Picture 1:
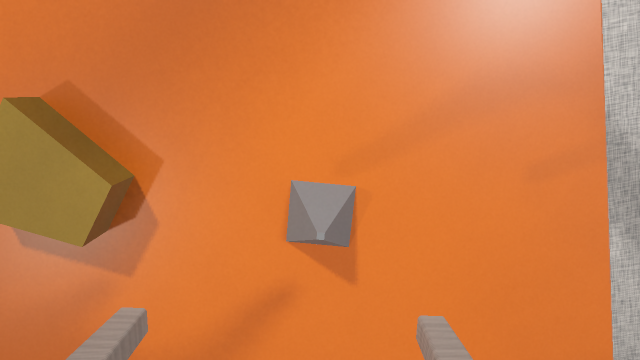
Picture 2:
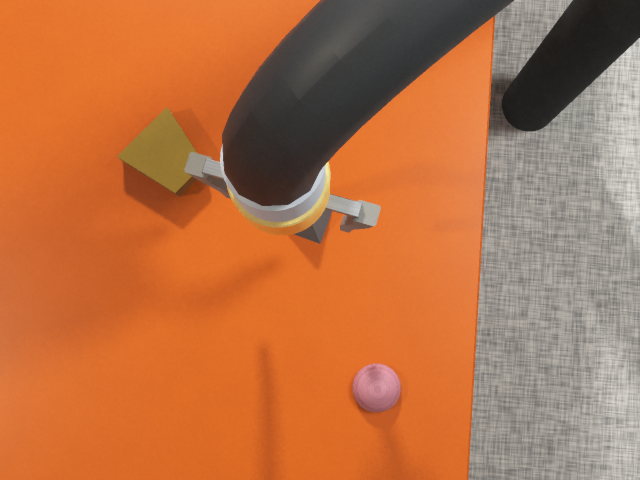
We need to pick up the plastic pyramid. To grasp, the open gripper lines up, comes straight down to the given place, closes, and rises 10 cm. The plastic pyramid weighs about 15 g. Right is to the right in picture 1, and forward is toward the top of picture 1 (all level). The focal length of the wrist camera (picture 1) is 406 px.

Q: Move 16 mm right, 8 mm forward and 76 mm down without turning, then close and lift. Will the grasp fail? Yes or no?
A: No
